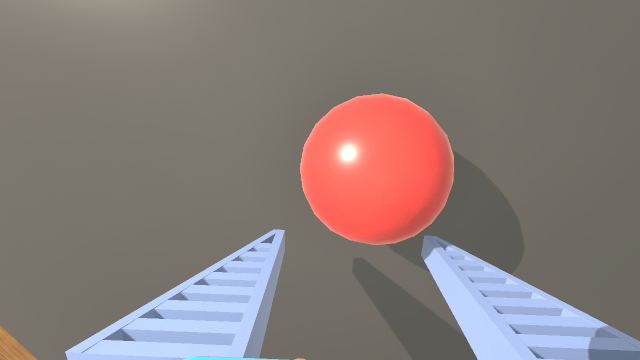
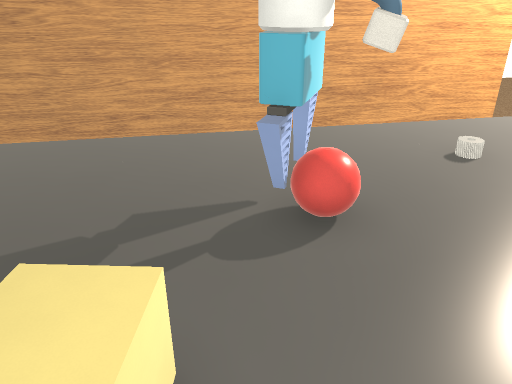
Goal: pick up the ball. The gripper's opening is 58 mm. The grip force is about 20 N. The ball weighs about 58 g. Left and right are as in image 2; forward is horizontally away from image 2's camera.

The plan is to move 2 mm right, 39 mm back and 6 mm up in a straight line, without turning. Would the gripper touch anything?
Yes.
